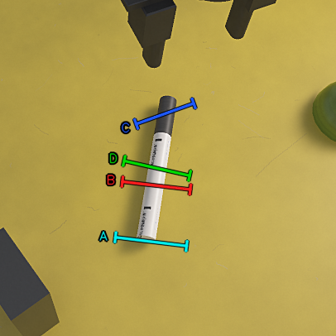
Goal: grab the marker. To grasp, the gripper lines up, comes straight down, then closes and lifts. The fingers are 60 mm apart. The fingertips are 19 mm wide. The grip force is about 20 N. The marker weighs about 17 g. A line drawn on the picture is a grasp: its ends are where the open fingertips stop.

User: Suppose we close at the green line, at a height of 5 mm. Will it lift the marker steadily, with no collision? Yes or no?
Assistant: No
